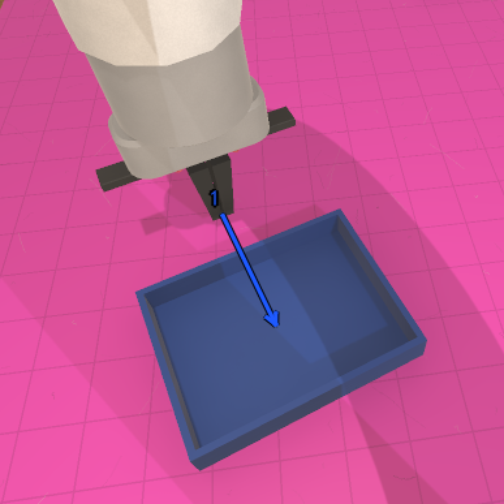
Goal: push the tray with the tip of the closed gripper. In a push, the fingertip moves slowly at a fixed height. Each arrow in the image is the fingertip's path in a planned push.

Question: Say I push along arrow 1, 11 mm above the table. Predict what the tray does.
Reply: It slides along with almost no turn.
